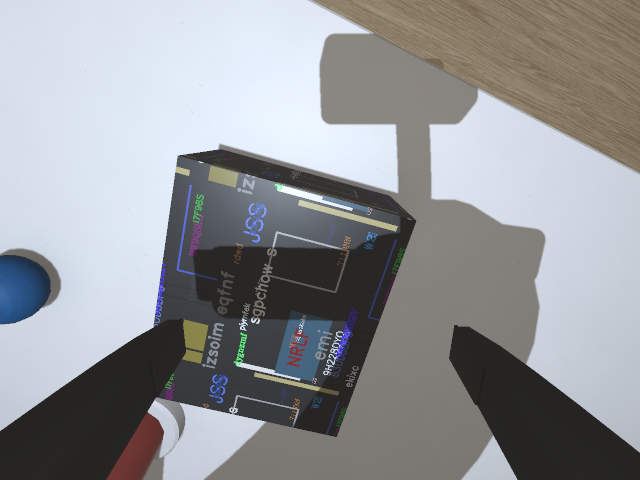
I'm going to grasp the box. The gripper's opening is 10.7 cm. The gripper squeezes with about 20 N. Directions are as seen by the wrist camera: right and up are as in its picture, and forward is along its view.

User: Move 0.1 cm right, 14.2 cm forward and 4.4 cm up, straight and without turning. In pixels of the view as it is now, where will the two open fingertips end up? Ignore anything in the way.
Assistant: (255, 232) and (385, 235)

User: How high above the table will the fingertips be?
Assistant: 3.2 cm

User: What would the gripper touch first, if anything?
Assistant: The box
